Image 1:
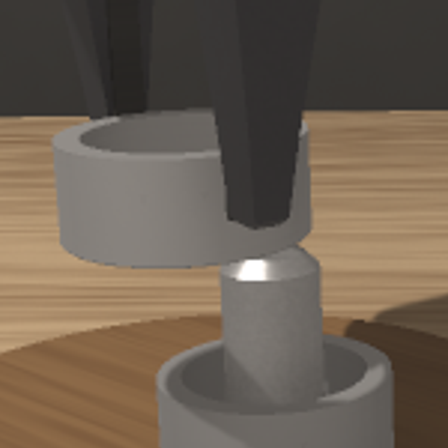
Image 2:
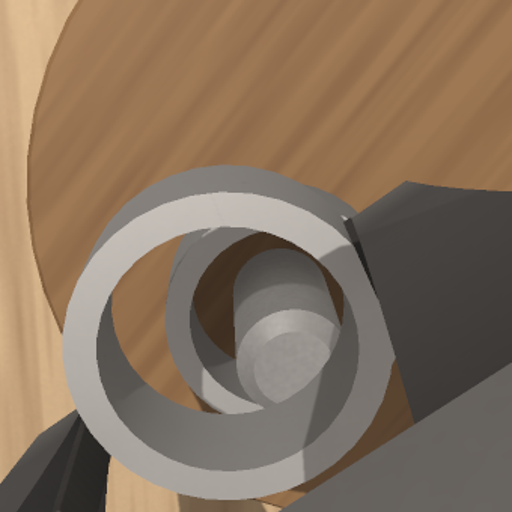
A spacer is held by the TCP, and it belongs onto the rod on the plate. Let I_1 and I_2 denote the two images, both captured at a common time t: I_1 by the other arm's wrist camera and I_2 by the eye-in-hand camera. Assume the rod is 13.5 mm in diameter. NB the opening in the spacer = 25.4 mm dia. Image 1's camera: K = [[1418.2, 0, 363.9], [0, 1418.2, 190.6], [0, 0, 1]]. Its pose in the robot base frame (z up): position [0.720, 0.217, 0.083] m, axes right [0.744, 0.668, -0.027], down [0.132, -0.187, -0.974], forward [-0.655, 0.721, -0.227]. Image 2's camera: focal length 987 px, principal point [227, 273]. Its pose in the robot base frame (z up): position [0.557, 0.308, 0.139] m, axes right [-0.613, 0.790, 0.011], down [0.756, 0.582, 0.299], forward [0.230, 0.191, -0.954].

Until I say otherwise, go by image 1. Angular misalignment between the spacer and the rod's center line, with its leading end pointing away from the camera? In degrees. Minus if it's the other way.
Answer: 1

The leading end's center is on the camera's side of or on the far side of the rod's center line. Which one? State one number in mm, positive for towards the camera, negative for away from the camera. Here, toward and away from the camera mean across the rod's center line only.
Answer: 6
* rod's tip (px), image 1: [269, 251]
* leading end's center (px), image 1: [187, 233]
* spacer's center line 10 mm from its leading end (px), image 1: [182, 156]
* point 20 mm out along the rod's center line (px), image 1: [262, 103]
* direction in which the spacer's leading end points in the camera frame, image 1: [0.03, 0.97, 0.24]
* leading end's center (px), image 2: [227, 308]
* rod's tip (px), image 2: [294, 369]
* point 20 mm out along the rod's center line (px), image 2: [310, 450]
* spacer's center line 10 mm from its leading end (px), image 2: [227, 341]
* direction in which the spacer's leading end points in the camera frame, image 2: [0.00, -0.30, 0.95]
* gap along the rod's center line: 5 mm
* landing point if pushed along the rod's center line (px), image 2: [227, 294]
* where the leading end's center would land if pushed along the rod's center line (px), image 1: [189, 268]
